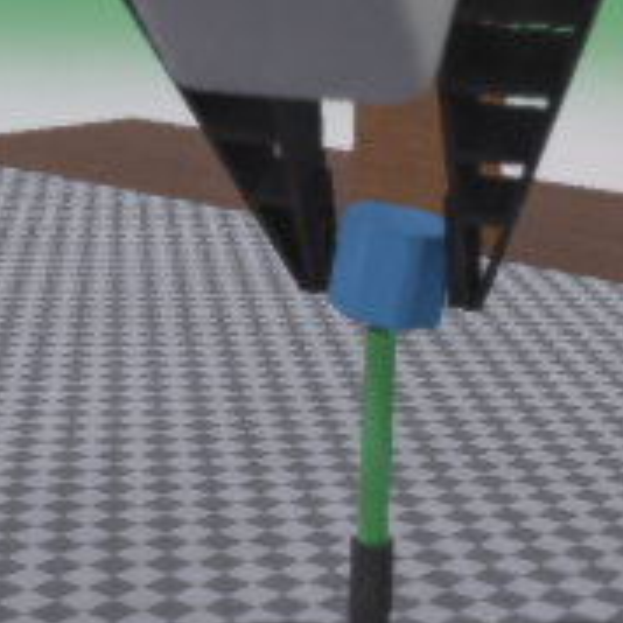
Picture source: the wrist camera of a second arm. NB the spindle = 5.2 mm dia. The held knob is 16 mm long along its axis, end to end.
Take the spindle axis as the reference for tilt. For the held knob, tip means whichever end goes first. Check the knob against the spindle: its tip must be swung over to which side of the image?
Right
